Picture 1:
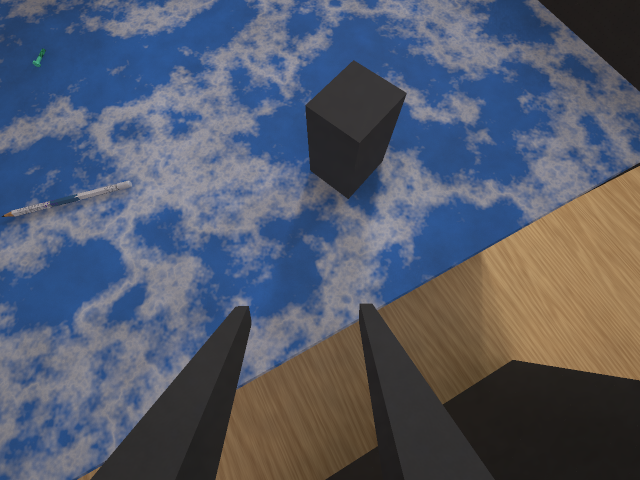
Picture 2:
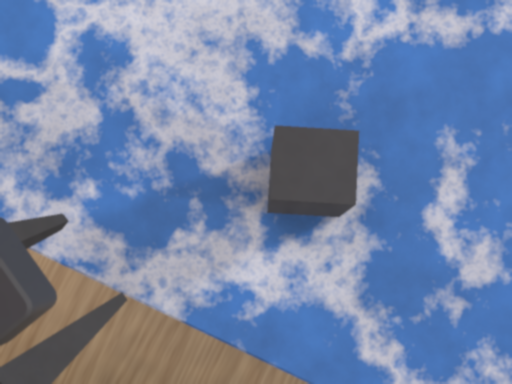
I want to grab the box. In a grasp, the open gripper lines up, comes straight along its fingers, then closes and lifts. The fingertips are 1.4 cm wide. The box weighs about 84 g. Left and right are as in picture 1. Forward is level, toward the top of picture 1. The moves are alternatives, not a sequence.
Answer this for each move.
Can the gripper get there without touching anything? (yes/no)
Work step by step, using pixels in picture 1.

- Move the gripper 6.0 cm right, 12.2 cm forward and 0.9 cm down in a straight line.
Path of the gripper's tip: (304, 312) to (390, 141)
Height above the table: 11.5 cm to 10.6 cm
Nothing is in the way.
Answer: yes

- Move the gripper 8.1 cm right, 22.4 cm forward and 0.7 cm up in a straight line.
Path of the gripper's tip: (304, 312) to (411, 18)
Height above the table: 11.5 cm to 12.1 cm
Nothing is in the way.
Answer: yes

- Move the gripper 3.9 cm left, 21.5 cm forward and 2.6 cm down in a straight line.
Path of the gripper's tip: (304, 312) to (266, 65)
Height above the table: 11.5 cm to 8.8 cm
After 15.4 cm, a finger hits the box at (320, 115).
Answer: no

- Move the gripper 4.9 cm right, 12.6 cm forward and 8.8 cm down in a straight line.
Path of the gripper's tip: (304, 312) to (361, 187)
Height above the table: 11.5 cm to 2.7 cm
Nothing is in the way.
Answer: yes
